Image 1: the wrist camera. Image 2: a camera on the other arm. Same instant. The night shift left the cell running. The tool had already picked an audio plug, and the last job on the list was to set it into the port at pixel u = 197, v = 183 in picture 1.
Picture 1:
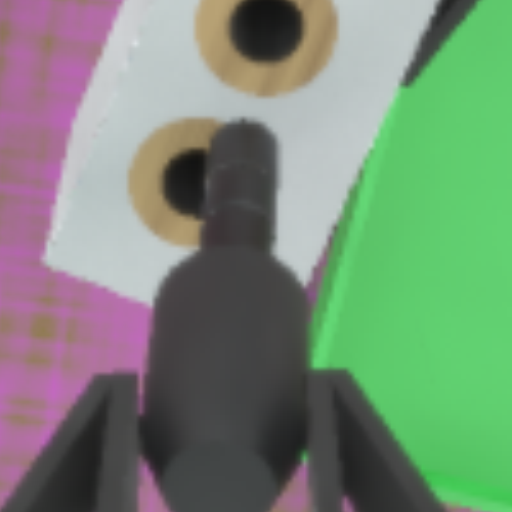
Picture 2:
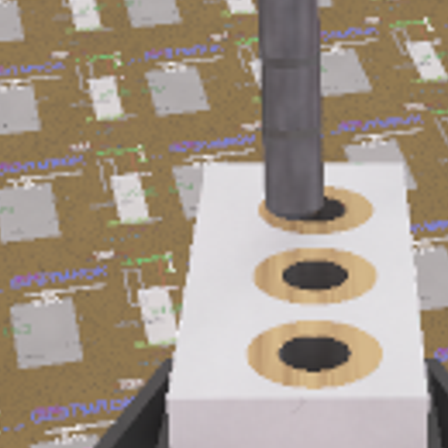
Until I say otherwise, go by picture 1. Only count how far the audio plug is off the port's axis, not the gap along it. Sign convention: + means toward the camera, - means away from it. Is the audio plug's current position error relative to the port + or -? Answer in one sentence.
The error is +.
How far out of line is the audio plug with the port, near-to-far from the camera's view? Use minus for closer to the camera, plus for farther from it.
-4.5 mm
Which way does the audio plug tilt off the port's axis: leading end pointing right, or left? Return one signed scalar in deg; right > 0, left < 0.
2
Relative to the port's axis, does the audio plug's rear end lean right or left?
left
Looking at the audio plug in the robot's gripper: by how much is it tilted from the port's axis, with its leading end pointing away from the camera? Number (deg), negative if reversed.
-8
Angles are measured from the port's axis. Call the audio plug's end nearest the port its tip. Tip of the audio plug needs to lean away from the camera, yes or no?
Yes
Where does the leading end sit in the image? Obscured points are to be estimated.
(244, 146)
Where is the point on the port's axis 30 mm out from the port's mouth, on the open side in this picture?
(190, 309)
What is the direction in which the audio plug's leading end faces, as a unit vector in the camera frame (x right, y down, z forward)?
[0.02, -0.52, 0.85]
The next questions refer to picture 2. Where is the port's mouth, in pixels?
(315, 209)
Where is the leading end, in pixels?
(294, 213)
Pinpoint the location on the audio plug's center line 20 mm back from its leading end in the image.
(289, 28)
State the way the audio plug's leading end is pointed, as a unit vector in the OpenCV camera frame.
[0.02, 0.94, 0.35]
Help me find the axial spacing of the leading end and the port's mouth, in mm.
2.2 mm
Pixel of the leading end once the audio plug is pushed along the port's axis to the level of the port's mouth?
(294, 231)
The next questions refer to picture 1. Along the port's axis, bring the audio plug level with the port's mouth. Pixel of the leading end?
(244, 138)
